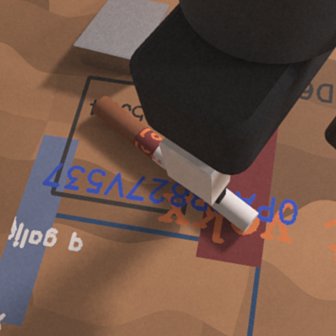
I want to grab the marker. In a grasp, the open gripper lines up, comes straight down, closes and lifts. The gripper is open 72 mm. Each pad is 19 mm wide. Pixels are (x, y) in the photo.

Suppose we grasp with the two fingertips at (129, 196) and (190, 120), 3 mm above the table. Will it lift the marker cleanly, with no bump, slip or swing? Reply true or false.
true
